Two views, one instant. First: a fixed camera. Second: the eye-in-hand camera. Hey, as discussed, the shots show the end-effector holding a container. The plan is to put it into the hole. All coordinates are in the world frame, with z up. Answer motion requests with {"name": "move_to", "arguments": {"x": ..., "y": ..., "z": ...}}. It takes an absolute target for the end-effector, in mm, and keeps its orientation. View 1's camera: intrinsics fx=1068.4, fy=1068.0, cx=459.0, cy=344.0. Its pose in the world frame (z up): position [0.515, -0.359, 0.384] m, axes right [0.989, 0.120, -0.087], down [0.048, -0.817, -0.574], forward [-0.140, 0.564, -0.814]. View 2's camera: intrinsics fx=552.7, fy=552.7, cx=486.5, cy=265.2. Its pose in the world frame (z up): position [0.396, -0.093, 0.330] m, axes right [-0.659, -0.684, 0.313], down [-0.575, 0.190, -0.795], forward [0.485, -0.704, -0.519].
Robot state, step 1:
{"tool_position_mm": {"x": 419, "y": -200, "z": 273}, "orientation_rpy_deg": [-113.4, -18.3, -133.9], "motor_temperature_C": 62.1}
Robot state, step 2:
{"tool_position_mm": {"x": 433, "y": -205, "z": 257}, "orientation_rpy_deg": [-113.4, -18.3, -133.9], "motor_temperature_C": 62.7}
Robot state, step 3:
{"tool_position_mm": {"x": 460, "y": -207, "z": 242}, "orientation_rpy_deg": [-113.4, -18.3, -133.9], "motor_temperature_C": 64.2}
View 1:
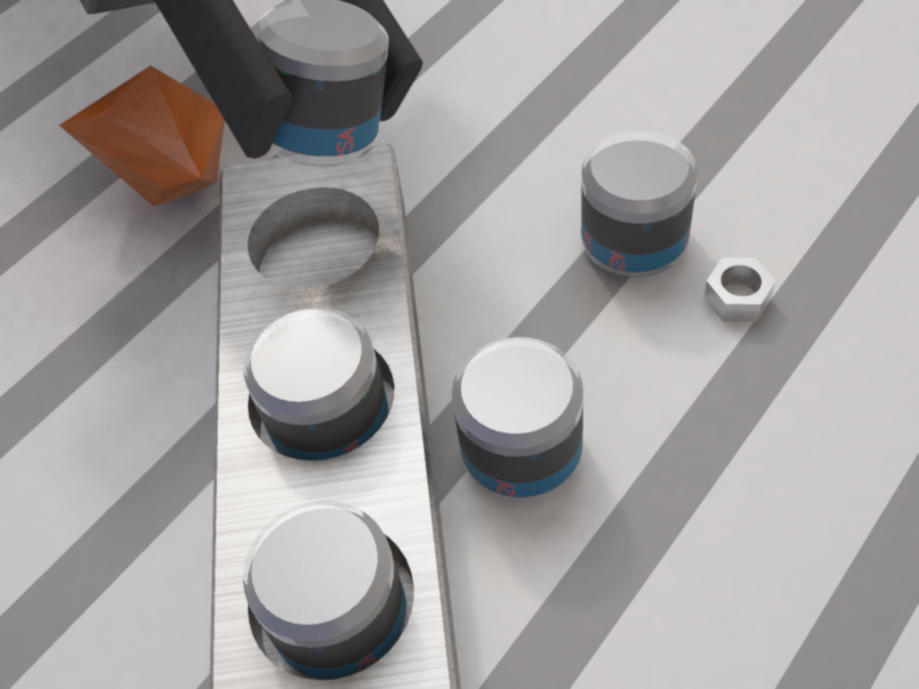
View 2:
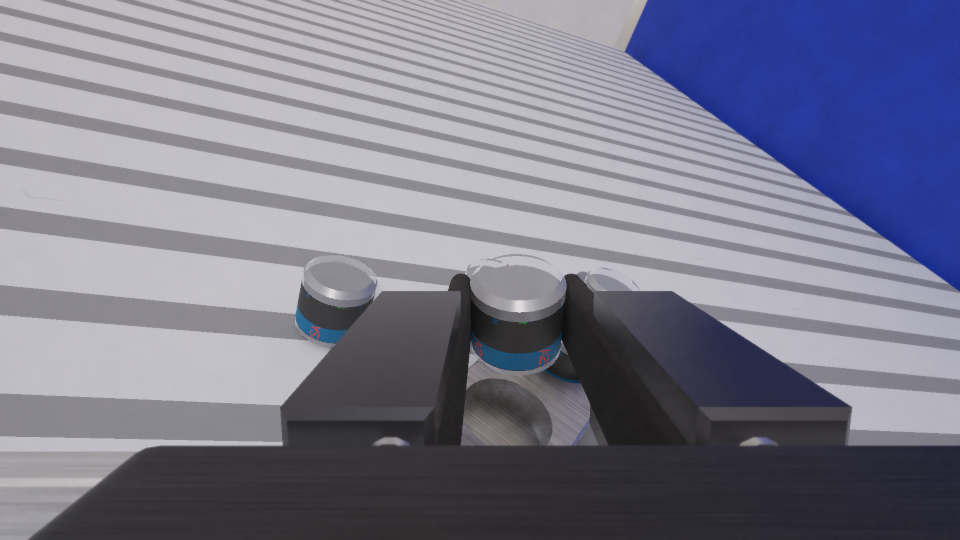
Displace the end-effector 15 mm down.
{"name": "move_to", "arguments": {"x": 460, "y": -207, "z": 227}}
